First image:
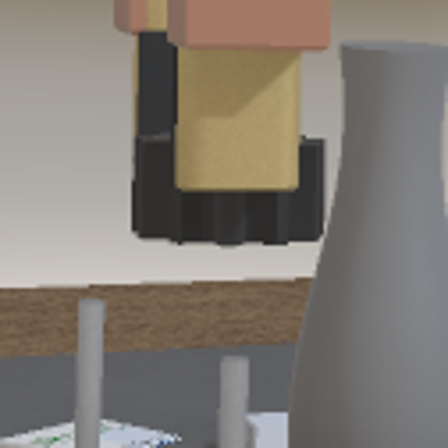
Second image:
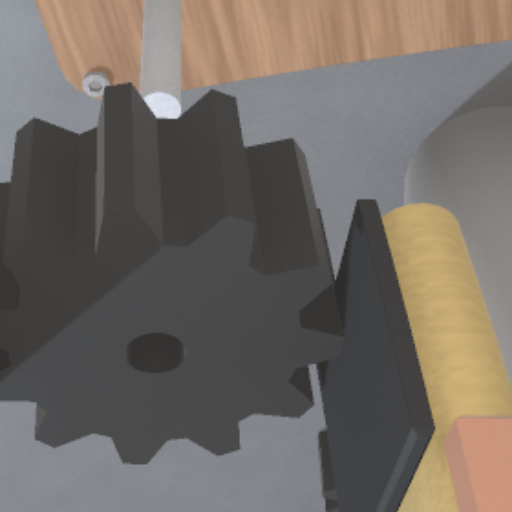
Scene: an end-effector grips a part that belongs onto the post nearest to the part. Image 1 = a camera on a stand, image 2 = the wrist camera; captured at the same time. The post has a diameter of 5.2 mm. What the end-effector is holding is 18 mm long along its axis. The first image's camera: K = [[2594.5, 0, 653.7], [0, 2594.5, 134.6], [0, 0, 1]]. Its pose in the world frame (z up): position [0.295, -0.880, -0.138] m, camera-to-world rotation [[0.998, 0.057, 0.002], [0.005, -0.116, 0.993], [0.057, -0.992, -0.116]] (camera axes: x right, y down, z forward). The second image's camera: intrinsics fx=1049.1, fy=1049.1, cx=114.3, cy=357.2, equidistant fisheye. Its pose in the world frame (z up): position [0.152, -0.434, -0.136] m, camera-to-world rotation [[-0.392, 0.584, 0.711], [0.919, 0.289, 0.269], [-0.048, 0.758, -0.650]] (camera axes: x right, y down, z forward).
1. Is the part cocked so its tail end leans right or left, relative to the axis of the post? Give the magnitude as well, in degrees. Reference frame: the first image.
1 deg left
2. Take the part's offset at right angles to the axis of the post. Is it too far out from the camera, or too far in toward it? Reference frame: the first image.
Too far in toward the camera, 1 mm.
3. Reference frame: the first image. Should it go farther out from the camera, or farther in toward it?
Farther out from the camera, 1 mm.
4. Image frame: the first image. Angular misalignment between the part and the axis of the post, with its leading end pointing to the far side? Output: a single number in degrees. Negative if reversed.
-3
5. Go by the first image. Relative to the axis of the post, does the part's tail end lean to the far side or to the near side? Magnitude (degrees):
3 deg to the far side
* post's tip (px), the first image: (235, 358)
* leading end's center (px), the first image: (228, 235)
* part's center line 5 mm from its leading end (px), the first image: (228, 208)
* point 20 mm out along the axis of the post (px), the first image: (239, 252)
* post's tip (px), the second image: (159, 109)
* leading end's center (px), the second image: (150, 223)
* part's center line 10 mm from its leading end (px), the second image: (153, 292)
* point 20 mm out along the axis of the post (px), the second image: (156, 218)
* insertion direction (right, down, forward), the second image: [0.05, -0.76, 0.65]
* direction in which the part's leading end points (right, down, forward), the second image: [0.00, -0.76, 0.66]
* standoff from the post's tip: 23 mm
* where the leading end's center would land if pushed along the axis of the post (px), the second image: (154, 93)
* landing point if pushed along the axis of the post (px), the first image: (223, 359)
